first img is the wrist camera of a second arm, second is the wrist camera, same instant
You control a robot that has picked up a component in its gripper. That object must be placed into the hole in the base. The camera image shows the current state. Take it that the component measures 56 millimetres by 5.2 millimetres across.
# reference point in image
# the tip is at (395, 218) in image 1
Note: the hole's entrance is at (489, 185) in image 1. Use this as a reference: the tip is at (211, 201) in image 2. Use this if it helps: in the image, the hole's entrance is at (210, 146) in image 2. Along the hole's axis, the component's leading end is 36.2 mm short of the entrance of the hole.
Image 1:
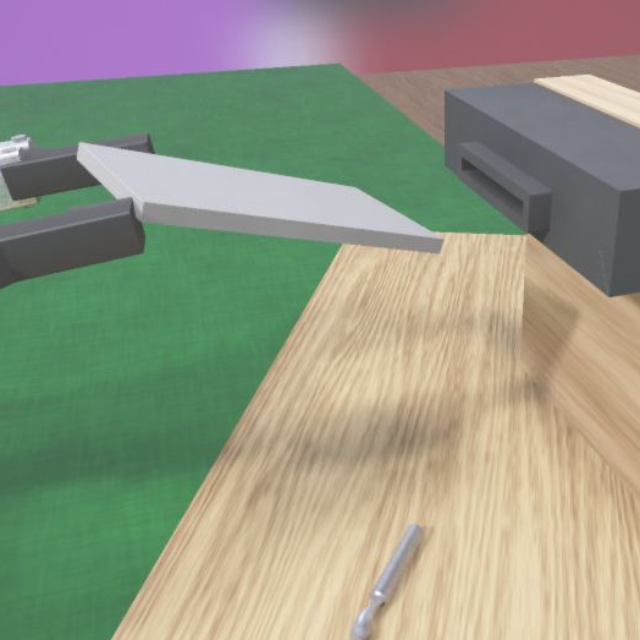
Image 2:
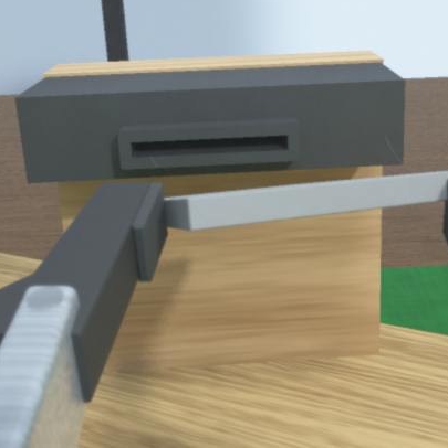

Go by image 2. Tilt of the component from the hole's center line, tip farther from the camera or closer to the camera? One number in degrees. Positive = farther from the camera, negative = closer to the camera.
22

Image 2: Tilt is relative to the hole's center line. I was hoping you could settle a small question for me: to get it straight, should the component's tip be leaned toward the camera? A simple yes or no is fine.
Yes

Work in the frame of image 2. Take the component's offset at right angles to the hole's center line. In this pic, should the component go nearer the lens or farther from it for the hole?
Nearer

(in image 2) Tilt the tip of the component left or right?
Right

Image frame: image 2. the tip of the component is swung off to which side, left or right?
left
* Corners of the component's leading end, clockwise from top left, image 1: (355, 187), (444, 239), (440, 254), (352, 200)
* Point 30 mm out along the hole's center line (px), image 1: (410, 194)
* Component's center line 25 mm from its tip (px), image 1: (335, 210)
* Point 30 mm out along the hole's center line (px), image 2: (207, 172)
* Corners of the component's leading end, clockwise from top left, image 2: (119, 202), (293, 184), (295, 200), (121, 219)
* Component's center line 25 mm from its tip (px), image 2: (232, 200)
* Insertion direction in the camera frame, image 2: [-0.05, -0.29, 0.96]
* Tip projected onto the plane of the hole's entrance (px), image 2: (214, 166)
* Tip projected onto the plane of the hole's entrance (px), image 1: (490, 206)

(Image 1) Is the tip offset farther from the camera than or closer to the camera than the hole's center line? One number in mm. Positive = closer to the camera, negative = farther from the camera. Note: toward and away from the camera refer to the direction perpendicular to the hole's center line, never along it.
-1.8

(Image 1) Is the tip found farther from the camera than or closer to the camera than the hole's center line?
Farther

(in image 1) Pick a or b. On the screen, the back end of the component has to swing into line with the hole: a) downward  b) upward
a

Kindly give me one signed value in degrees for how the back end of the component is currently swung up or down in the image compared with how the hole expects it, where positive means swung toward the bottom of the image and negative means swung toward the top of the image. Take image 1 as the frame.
-12°
